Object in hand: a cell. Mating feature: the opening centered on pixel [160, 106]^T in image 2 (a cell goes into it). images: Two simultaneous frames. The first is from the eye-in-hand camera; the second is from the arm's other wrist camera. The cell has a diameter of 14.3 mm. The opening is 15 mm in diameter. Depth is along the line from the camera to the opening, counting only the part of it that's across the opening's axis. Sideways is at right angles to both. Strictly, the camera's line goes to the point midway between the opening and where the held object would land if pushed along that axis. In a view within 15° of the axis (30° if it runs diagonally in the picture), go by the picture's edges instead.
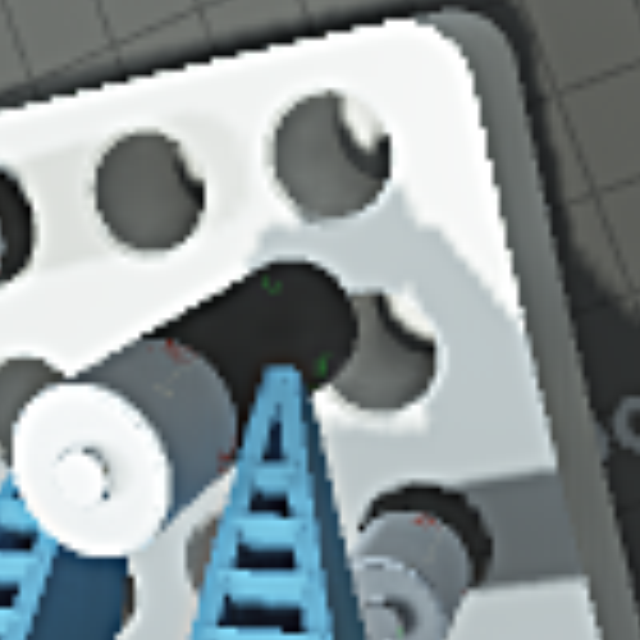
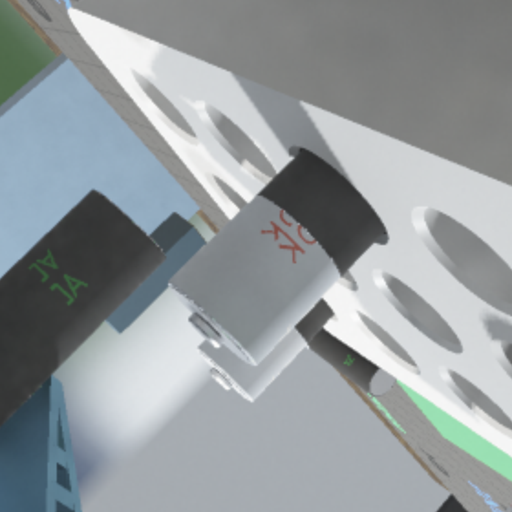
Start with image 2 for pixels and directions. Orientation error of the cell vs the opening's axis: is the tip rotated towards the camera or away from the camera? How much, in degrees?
towards, 2°
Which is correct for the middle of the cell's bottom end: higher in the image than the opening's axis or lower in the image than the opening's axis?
lower
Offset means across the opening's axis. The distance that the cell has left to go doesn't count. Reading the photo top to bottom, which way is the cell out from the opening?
Toward the bottom
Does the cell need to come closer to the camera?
No.
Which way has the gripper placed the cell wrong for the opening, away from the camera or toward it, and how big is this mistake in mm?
Toward the camera, 12.3 mm.
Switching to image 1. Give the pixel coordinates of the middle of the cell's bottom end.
(296, 322)
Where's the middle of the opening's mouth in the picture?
(329, 155)
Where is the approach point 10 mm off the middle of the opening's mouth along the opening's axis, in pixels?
(303, 168)
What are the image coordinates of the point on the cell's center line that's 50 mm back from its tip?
(87, 473)
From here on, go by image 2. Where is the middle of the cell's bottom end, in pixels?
(131, 222)
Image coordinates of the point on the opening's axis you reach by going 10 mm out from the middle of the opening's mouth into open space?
(113, 149)
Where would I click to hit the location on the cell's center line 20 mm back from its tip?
(27, 325)
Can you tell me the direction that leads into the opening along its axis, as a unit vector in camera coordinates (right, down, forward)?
[0.66, -0.70, 0.27]
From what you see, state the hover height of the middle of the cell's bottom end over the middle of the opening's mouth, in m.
0.0172 m
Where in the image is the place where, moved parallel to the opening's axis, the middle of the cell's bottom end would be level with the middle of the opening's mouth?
(216, 141)
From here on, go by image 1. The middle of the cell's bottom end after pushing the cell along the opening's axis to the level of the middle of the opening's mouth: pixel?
(339, 287)
